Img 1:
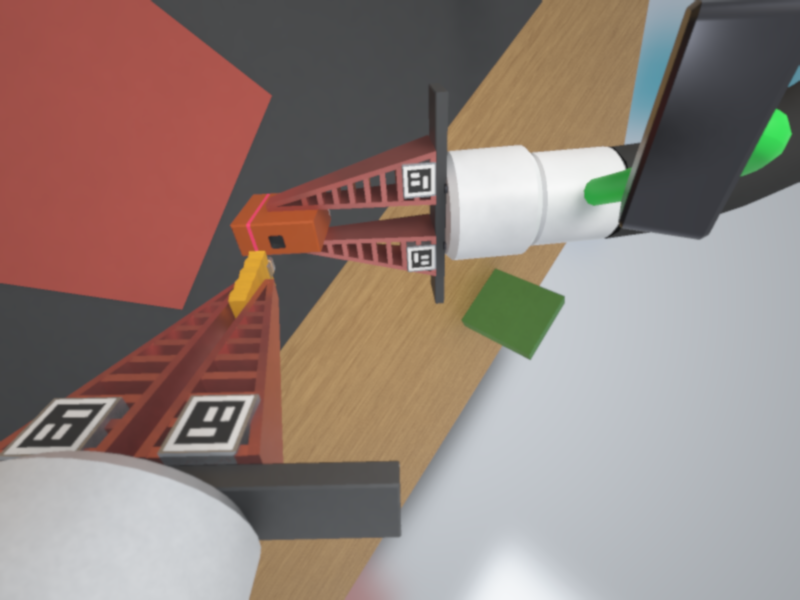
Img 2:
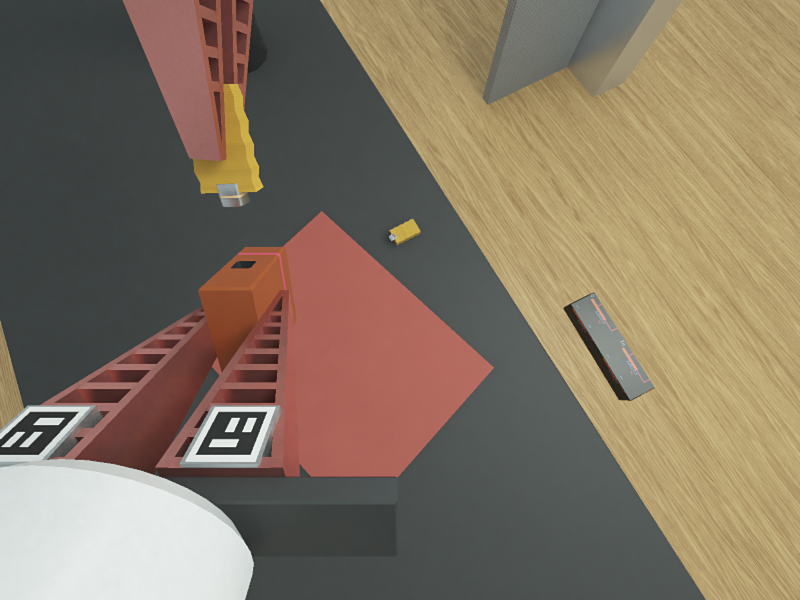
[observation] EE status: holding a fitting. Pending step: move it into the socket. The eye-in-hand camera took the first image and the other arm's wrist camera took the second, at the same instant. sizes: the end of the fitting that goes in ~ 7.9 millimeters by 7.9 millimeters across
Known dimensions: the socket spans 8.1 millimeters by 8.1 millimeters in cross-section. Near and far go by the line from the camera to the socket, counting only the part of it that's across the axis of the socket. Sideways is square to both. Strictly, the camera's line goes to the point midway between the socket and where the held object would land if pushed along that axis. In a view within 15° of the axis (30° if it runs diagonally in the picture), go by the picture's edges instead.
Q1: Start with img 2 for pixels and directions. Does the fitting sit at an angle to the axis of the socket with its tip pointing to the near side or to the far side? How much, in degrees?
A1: far side, 2°
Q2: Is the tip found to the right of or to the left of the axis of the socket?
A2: right
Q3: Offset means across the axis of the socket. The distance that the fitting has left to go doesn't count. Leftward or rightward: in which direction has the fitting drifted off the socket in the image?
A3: Rightward
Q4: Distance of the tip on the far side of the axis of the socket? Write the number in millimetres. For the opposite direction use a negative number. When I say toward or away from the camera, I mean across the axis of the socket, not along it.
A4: -2.8
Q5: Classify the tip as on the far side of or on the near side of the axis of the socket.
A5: near side
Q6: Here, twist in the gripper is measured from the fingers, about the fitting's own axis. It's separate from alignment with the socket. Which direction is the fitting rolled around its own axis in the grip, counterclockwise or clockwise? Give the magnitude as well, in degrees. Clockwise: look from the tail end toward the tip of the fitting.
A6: 0°
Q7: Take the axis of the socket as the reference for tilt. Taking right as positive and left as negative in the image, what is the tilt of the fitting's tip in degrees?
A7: 3°
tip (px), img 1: (265, 263)
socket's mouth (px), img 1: (277, 242)
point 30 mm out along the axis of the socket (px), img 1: (260, 274)
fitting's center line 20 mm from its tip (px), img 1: (255, 290)
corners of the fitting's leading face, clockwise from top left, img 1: (254, 256), (271, 255), (275, 269), (259, 270)
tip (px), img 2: (236, 204)
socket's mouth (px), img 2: (243, 264)
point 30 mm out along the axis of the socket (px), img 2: (227, 188)
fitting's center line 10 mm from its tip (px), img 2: (228, 175)
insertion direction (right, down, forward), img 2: [0.00, 0.88, 0.47]
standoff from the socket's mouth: 24.7 mm
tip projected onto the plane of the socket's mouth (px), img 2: (249, 266)
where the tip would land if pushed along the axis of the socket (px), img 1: (278, 237)
